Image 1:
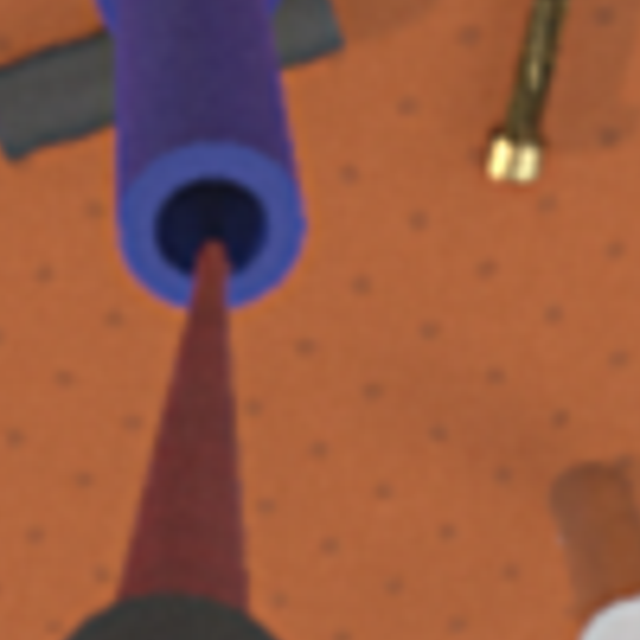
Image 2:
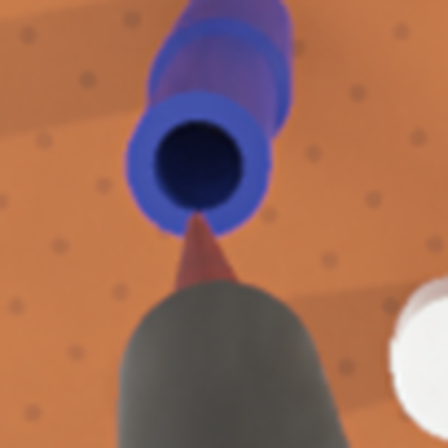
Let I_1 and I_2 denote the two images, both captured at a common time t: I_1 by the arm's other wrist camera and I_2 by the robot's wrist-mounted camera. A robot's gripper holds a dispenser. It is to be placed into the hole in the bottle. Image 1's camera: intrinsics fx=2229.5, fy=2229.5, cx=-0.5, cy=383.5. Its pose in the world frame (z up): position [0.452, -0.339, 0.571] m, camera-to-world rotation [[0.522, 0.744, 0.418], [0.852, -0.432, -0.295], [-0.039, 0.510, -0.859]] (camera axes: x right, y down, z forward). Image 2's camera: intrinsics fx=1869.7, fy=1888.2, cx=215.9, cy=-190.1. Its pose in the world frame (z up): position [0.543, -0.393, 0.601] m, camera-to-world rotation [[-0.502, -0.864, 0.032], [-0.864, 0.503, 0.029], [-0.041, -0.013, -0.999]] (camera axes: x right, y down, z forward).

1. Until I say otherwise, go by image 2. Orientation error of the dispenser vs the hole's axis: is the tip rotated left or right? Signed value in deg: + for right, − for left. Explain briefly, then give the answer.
Tip at (196,222)
50 mm back along its center line: (221,388)
If it were straight, that would be at (155,387)
The difference has a component of 65.4 px right
At about 15.92 px/mm, that's 65.4 / 15.92 = 4.1 mm
Its back end leans asin(4.1 / 50) = 5° that way, so its tip points left
=> -5

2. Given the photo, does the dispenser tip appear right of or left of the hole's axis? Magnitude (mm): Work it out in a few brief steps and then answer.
Tip at (196,222), hole at (198,165)
Gap along the axis ≈ 10.3 mm
Pushed straight in, it lands at (202,200)
Its miss has a component of 4.1 px right
Scale that way ≈ 10.51 px/mm
Offset = 4.1 / 10.51 = 0.4 mm
=> 0.4 mm right

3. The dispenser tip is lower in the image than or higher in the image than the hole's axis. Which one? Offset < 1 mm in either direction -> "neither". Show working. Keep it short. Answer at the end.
Tip at (196,222), hole at (198,165)
Gap along the axis ≈ 10.3 mm
Pushed straight in, it lands at (202,200)
Its miss has a component of 34.5 px down in the image
Scale that way ≈ 10.66 px/mm
Offset = 34.5 / 10.66 = 3.2 mm
=> Lower

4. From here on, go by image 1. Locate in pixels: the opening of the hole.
(211,229)

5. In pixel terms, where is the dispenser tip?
(213,254)

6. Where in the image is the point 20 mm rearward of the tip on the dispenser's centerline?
(200,403)

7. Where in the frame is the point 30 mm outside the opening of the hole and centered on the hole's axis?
(231,445)

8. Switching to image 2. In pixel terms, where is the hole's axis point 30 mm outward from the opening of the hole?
(178,232)

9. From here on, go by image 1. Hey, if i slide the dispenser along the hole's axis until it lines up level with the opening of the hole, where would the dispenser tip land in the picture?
(207,189)

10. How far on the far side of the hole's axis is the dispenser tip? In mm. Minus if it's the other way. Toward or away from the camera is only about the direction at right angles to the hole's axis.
-3.3

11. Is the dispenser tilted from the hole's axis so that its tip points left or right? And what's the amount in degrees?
5° right
